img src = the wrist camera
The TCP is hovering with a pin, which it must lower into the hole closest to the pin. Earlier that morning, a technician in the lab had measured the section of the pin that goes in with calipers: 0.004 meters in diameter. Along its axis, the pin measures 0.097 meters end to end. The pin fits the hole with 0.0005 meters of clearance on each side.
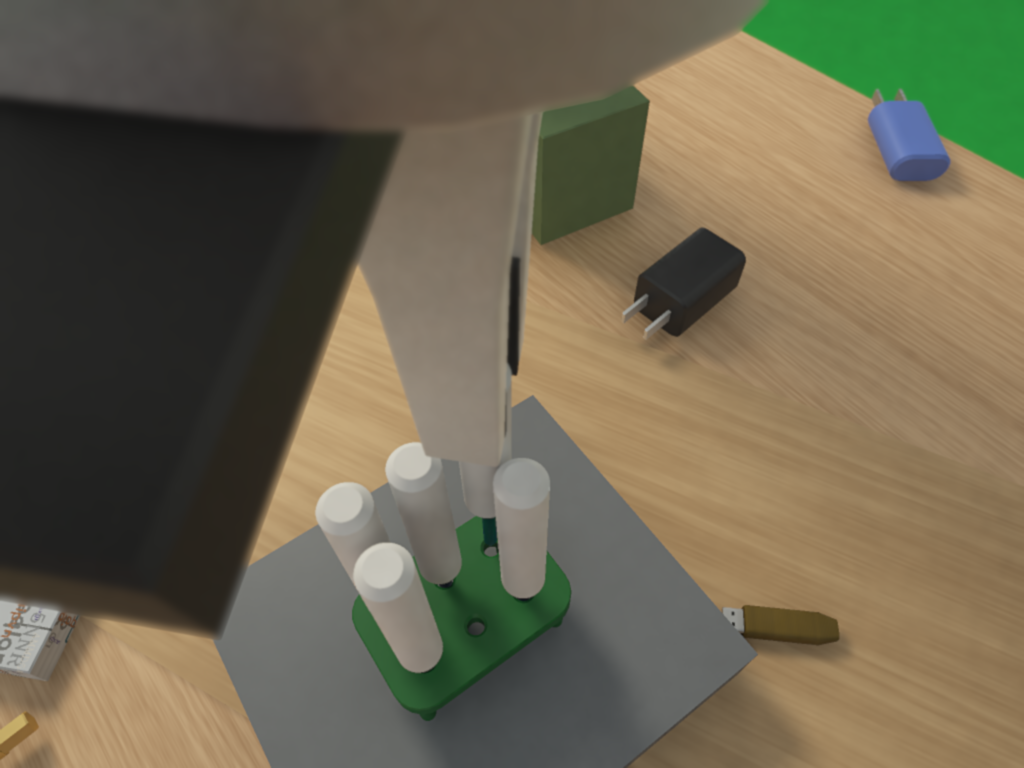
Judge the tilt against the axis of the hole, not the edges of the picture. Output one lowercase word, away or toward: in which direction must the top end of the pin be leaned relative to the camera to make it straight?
away

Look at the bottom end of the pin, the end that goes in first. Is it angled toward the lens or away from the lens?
away
